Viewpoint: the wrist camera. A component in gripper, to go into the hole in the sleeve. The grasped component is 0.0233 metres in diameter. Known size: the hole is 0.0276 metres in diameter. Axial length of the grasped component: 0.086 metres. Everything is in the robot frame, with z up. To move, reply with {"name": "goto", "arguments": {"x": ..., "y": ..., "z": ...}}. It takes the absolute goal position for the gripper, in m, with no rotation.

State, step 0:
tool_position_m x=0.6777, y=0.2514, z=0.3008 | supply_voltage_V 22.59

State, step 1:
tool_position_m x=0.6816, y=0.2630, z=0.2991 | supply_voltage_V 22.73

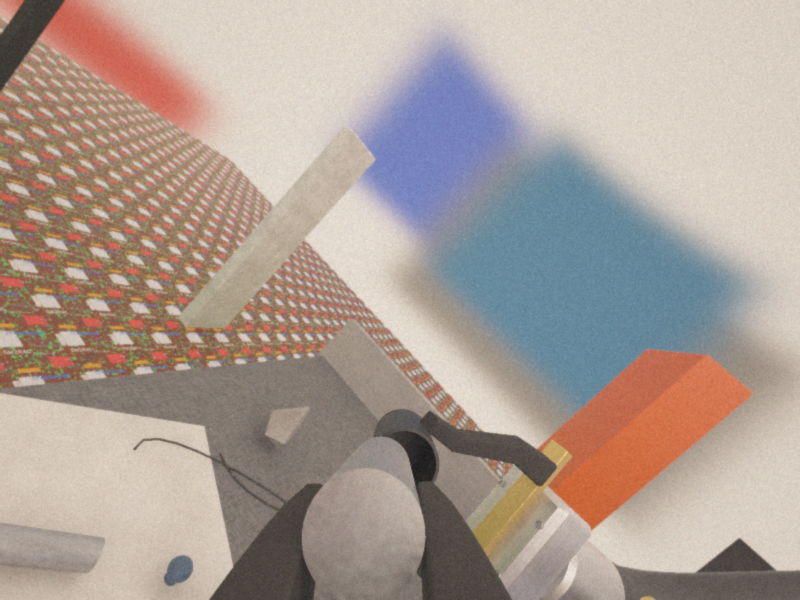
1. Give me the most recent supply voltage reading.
22.73 V

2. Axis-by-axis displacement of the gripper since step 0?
x=0.0039, y=0.0116, z=-0.0017
